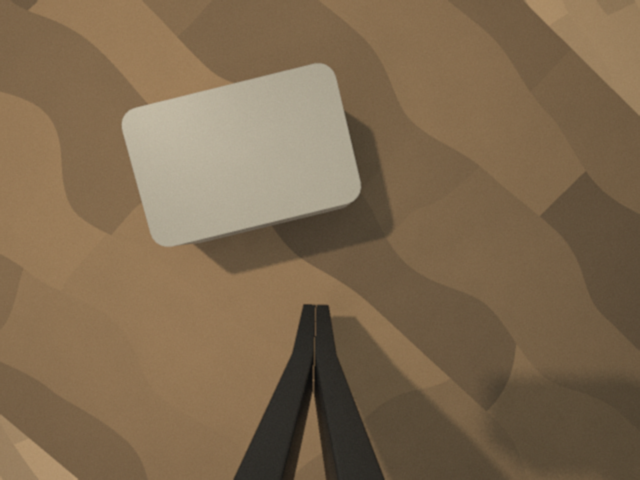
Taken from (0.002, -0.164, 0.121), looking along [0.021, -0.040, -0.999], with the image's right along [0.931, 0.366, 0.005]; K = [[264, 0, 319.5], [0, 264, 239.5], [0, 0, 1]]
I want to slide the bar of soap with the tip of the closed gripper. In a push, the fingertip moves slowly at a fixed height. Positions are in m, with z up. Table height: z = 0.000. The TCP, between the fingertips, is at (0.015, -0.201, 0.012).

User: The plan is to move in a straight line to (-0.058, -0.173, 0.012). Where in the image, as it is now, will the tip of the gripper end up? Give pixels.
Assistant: (172, 193)

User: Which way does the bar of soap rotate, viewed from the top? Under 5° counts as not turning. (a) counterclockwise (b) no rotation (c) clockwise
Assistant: c

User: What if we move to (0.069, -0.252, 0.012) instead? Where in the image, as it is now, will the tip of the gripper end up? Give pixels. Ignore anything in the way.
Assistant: (390, 476)

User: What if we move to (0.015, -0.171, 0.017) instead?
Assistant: (343, 256)

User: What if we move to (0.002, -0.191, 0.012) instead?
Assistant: (294, 287)
